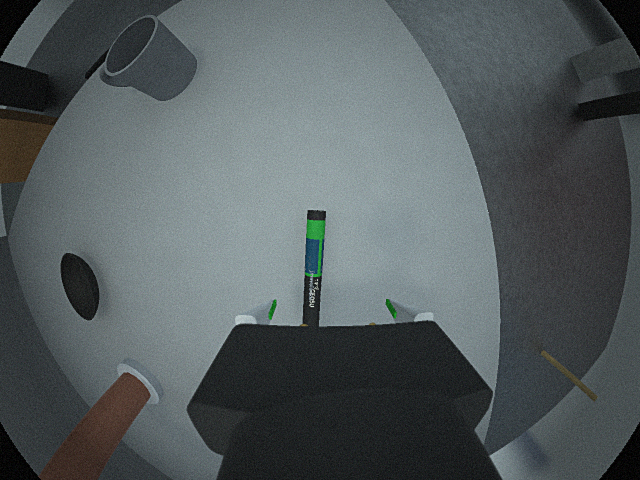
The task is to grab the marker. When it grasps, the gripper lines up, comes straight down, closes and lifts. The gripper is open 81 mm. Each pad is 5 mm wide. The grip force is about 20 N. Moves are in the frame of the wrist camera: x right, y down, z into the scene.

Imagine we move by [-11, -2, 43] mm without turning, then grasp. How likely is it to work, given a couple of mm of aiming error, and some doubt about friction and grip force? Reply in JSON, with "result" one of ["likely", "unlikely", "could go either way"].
{"result": "could go either way"}

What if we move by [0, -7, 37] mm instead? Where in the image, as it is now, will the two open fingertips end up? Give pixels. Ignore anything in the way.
[284, 284] and [374, 283]

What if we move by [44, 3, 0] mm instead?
[337, 306] and [436, 301]

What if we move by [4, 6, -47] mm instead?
[268, 335] and [412, 331]

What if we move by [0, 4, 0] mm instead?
[276, 307] and [385, 306]

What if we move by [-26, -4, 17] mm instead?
[249, 290] and [348, 291]

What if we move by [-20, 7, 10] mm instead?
[254, 306] and [357, 308]
